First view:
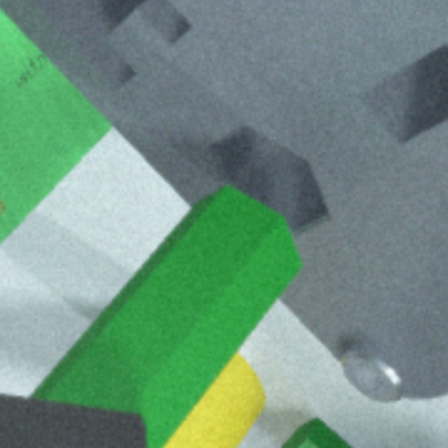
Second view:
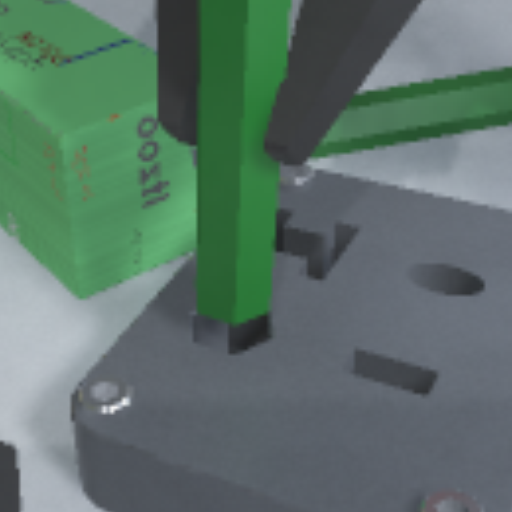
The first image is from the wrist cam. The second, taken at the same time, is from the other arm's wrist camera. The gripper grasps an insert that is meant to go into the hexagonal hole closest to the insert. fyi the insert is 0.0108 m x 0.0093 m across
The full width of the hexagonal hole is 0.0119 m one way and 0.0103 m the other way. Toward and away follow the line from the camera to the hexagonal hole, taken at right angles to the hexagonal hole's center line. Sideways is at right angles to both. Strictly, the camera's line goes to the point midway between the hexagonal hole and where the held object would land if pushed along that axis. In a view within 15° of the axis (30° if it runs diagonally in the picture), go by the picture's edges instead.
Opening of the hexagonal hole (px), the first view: (268, 182)
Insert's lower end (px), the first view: (248, 234)
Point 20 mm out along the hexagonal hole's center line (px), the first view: (132, 344)
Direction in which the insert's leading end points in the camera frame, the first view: [0.53, -0.67, 0.52]
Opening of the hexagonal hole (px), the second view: (230, 324)
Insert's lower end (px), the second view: (232, 299)
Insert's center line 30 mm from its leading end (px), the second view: (240, 91)
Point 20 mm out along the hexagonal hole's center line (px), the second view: (229, 199)
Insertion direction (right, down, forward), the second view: [0.09, 0.76, 0.64]
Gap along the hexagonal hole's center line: 5.6 mm
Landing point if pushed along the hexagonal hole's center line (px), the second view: (232, 332)
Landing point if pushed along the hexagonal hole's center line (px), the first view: (284, 191)
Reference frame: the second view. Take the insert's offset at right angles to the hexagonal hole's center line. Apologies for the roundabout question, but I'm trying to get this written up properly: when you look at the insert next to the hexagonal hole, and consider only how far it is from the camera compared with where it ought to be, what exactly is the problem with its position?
It's too close to the camera
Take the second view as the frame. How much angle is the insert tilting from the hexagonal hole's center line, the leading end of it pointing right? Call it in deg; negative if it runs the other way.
-2.1
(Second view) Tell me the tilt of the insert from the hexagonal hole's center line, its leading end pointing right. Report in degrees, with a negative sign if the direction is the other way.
-2.1
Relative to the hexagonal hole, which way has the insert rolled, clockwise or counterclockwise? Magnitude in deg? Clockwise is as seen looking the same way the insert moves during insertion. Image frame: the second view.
Clockwise, 1.0°
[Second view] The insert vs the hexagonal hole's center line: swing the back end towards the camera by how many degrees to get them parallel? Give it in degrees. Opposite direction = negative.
-1.0
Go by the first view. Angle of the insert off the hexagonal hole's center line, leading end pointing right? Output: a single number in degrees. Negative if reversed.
-0.5
